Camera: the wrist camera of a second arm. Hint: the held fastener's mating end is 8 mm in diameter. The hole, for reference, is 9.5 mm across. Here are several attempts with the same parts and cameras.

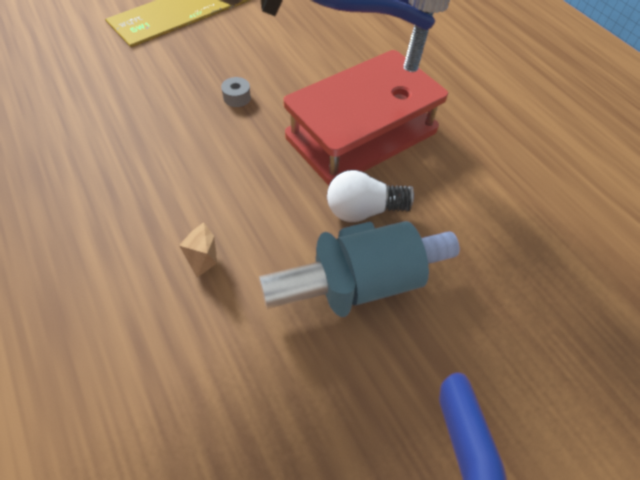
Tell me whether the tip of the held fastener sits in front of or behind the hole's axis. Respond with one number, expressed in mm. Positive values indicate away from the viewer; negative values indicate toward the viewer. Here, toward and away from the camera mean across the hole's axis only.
0

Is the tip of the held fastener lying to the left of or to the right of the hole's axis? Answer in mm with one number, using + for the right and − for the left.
2

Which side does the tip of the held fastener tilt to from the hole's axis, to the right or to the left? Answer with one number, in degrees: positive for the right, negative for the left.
-3

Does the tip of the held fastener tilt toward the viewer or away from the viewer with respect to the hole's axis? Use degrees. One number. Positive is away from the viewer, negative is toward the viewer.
-9
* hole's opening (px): (401, 92)

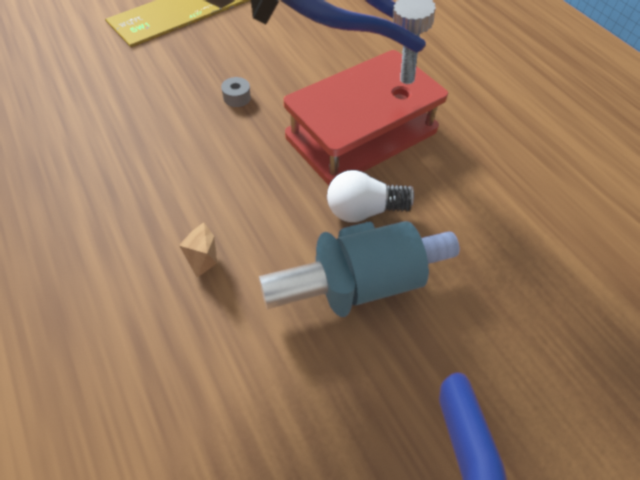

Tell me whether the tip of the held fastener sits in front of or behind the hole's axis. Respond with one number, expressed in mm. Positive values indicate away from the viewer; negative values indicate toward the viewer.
-4

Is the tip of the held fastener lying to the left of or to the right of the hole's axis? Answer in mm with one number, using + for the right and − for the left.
2

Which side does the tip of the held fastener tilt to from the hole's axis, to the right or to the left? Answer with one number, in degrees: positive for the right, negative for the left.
5

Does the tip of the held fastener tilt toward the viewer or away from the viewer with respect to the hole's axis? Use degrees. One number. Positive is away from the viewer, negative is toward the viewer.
3
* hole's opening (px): (401, 92)

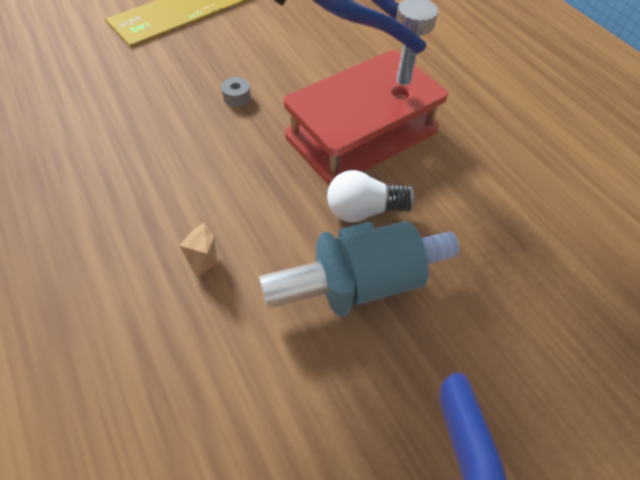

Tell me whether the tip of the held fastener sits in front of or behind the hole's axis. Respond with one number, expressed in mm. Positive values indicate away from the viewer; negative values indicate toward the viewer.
0

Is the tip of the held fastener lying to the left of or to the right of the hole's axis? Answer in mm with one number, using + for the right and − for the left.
0

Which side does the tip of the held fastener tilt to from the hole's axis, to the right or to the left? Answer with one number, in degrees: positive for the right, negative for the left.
0

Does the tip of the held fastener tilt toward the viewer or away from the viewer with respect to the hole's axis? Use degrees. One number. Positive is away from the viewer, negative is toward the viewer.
0
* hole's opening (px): (401, 92)

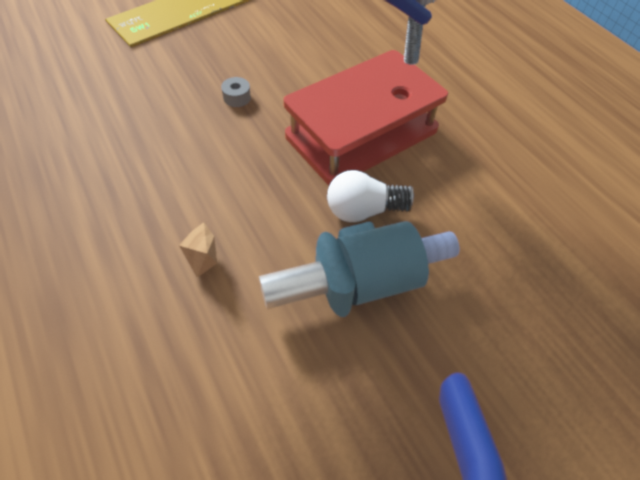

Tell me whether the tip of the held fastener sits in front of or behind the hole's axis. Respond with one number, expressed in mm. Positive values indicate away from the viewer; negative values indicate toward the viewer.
0

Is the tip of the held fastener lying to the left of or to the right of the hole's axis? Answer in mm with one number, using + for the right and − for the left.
2

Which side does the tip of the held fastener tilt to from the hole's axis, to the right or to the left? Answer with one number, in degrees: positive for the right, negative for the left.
5

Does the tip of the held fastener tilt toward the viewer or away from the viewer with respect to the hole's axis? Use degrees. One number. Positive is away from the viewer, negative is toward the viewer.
-4
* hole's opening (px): (401, 92)

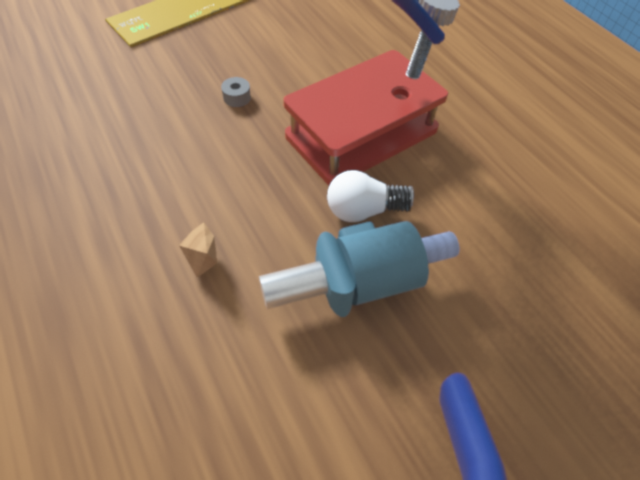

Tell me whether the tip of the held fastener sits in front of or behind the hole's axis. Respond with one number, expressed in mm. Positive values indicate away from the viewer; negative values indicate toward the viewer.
2

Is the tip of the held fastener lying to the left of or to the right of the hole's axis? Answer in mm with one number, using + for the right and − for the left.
4

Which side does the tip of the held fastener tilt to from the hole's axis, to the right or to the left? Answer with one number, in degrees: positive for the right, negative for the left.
-7

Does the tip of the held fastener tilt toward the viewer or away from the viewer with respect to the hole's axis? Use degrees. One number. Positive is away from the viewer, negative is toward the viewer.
-6
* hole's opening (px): (401, 92)

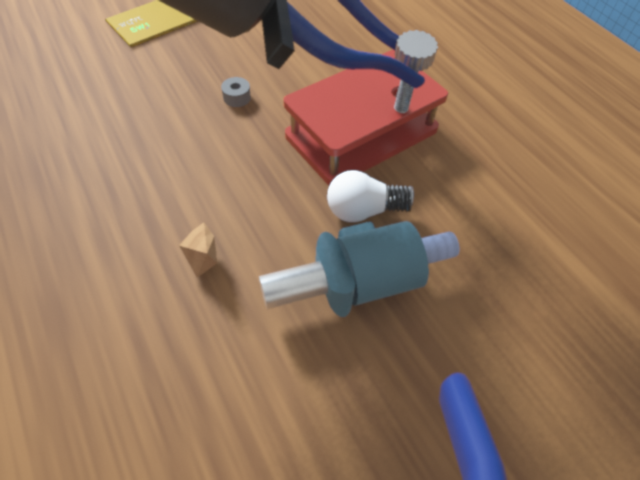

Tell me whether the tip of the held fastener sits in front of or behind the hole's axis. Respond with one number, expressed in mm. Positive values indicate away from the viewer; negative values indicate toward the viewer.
-14

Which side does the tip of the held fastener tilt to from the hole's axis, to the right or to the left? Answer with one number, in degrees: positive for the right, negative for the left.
-2

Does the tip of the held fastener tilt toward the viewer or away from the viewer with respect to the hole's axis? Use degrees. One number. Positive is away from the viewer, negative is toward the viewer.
5
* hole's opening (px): (401, 92)

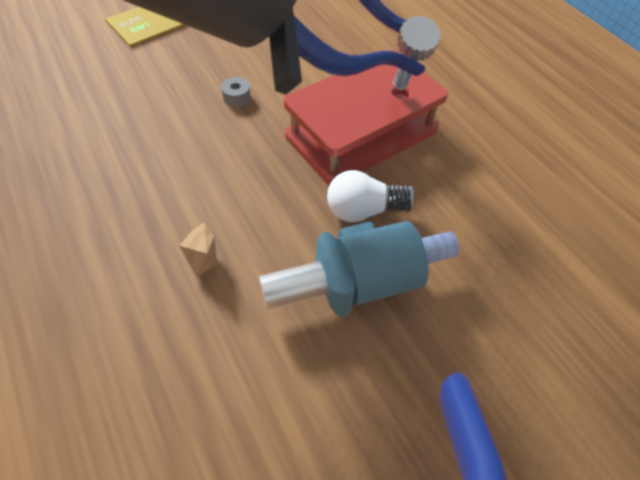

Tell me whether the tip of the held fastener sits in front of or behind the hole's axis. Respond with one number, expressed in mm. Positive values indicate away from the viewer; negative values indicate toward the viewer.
-1

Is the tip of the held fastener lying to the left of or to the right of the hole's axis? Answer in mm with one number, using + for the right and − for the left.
-2

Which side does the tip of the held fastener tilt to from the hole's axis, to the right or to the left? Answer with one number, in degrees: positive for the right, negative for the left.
-7

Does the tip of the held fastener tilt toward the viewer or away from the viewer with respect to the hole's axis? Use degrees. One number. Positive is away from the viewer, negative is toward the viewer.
18
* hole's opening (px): (401, 92)

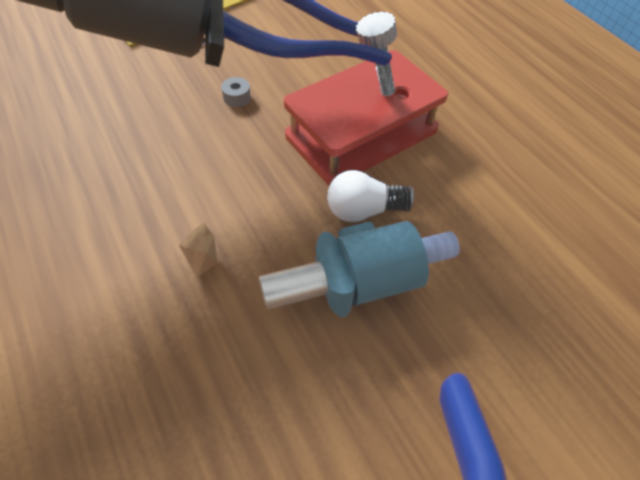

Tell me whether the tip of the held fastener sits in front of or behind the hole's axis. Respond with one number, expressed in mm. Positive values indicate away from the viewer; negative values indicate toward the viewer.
-3

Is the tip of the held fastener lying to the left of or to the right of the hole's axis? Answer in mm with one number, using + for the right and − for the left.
-7

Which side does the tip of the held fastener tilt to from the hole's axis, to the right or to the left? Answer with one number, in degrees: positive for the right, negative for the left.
16
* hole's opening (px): (401, 92)
